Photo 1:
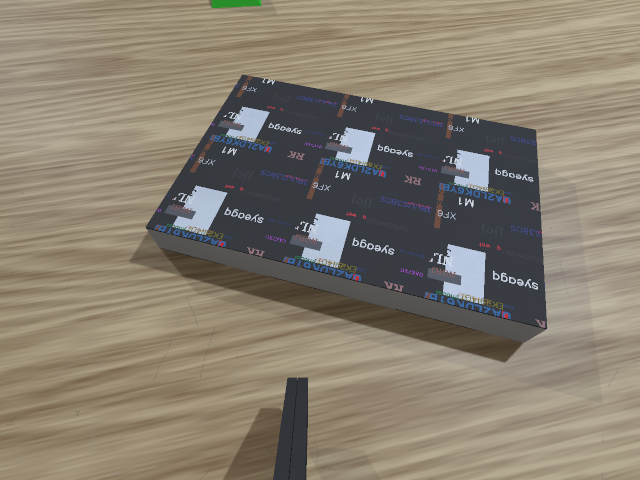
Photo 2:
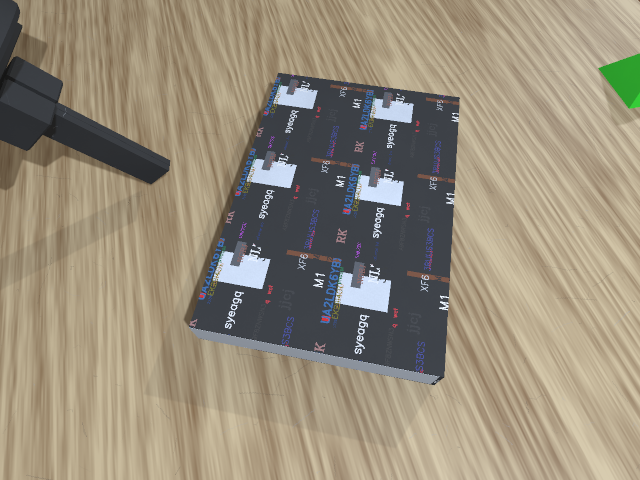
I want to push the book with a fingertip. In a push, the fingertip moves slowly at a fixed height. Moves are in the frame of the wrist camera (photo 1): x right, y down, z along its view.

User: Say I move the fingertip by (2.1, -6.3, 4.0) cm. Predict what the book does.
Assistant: It slides along with almost no turn.

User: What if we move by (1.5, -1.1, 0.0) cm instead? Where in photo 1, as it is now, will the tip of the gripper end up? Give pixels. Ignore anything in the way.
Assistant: (336, 373)
